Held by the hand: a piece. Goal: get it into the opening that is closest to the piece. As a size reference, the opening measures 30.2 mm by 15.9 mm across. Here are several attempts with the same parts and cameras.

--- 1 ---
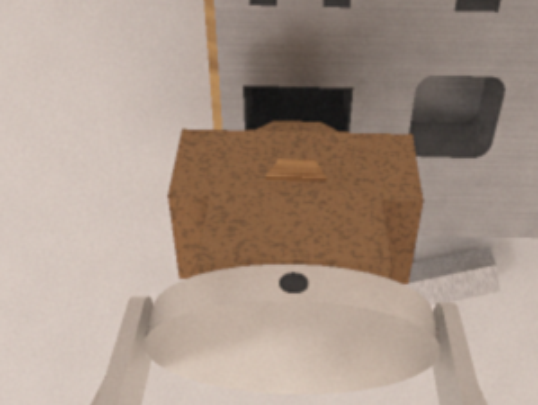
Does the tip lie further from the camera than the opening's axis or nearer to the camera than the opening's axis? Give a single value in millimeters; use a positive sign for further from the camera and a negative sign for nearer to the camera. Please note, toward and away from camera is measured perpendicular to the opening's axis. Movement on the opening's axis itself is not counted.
0.0

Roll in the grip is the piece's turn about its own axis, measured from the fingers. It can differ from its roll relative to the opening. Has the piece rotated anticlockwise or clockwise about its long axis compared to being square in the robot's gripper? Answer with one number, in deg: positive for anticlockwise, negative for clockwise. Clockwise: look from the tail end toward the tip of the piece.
0

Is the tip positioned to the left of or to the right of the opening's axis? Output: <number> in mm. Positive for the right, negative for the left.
0.0

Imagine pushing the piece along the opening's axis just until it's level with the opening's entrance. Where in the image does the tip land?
(297, 115)

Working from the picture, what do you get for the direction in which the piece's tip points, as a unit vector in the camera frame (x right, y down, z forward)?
[0.01, -0.71, 0.71]

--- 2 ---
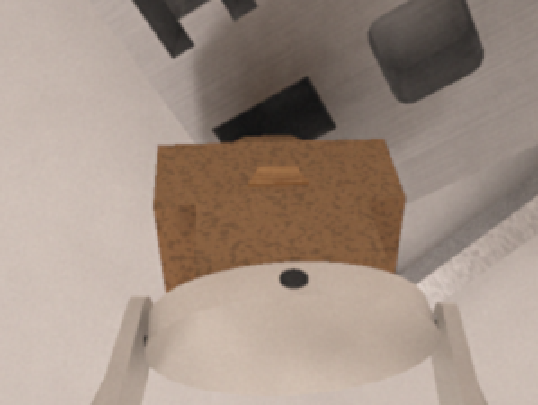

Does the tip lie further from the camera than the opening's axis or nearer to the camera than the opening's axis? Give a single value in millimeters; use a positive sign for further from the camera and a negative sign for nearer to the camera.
4.5

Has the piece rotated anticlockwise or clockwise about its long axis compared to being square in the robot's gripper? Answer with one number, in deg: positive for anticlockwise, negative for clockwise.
0

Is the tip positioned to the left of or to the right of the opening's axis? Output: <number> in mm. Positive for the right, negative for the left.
-1.9

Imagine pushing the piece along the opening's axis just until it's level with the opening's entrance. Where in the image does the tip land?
(267, 142)

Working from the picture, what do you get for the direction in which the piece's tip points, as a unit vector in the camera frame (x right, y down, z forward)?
[-0.09, -0.66, 0.74]

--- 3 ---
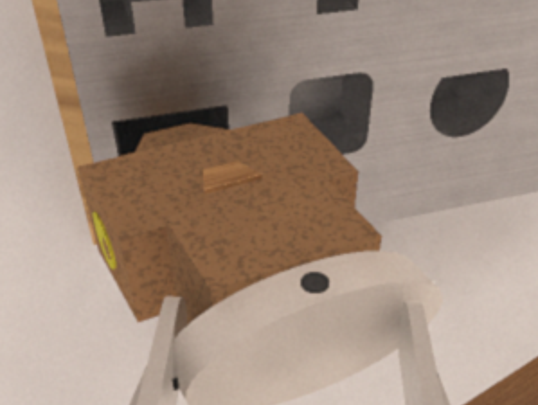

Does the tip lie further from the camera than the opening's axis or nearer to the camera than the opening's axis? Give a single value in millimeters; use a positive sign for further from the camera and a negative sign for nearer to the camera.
-2.9

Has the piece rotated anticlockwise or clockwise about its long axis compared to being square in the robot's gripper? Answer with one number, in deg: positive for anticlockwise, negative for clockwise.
0

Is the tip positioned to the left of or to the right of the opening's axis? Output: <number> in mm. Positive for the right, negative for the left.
-1.0

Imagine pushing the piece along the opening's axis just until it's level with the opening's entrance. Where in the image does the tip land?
(167, 134)

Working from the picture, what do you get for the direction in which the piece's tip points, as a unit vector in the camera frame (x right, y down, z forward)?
[-0.46, -0.65, 0.60]

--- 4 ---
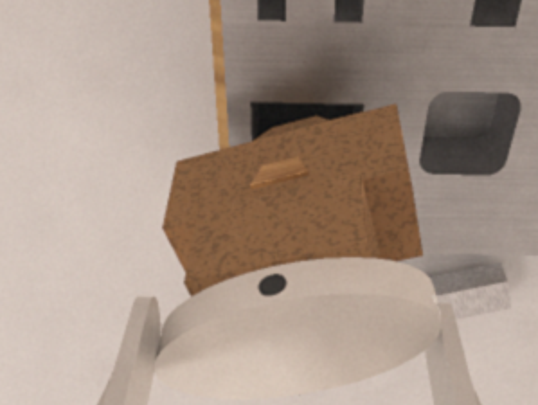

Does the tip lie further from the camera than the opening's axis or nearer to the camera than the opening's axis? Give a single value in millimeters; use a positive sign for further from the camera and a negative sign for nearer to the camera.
-0.7

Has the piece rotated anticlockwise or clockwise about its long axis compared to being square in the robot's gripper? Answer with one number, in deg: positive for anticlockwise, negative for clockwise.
17

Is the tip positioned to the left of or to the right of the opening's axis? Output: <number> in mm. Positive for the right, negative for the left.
-2.7

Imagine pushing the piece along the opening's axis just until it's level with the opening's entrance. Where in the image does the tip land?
(297, 129)

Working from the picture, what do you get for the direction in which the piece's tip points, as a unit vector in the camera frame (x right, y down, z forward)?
[0.01, -0.71, 0.71]

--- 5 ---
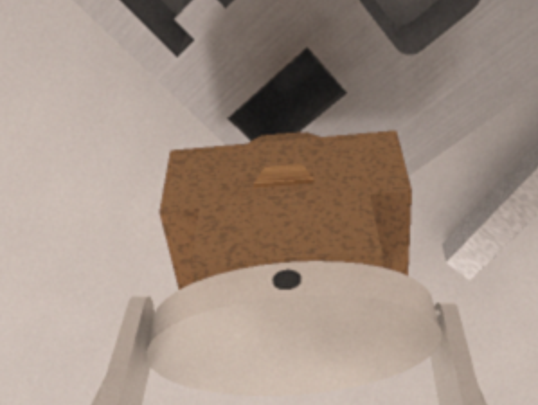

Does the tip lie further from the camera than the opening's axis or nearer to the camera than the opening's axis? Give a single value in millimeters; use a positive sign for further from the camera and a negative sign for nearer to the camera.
7.0

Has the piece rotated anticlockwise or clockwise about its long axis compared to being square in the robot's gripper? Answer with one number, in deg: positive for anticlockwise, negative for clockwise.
6

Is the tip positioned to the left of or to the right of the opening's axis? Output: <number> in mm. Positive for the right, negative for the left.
0.4

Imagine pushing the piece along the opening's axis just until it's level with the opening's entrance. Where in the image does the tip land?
(286, 127)

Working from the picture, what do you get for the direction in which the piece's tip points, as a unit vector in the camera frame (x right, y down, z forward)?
[-0.03, -0.67, 0.74]

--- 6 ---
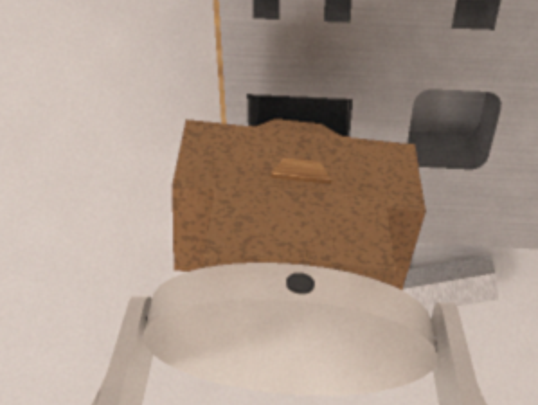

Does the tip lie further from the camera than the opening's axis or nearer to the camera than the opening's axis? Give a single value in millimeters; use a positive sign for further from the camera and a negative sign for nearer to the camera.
-5.4

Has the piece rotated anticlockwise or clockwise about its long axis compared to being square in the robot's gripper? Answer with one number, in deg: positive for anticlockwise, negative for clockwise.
-5

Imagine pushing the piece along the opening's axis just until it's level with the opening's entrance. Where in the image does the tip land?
(300, 107)

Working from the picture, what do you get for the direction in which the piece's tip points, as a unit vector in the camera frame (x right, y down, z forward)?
[0.01, -0.71, 0.71]

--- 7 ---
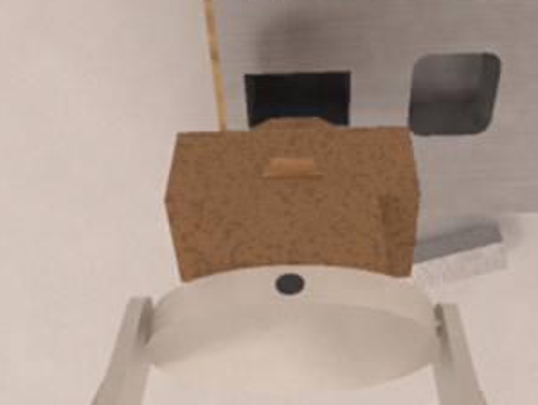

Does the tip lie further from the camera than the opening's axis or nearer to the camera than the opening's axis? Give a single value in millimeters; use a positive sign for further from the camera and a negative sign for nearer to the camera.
-0.4

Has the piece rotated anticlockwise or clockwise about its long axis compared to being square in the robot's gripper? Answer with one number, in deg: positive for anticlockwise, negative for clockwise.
3

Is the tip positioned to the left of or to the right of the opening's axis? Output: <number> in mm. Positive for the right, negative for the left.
-0.9

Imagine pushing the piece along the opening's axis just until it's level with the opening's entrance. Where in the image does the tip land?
(295, 99)

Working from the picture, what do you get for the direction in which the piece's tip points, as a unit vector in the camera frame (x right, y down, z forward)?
[0.01, -0.72, 0.70]

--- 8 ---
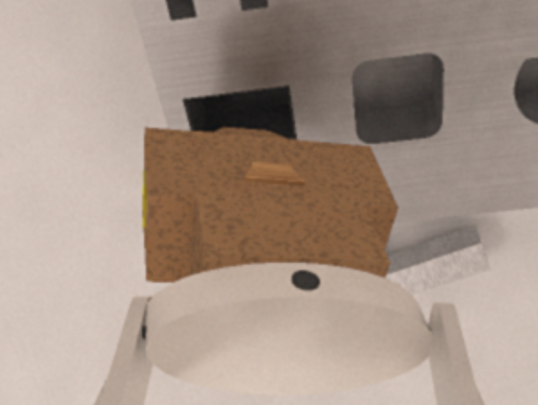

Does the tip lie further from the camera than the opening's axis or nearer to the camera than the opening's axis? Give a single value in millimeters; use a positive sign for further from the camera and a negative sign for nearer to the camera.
-0.5

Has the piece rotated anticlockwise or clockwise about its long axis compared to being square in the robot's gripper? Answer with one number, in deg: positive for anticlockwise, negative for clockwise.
-9

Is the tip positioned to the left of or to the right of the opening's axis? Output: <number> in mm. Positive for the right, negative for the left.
2.0

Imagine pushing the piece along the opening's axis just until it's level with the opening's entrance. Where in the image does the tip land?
(247, 119)

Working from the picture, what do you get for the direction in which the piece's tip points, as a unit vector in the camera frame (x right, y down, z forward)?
[-0.17, -0.68, 0.71]
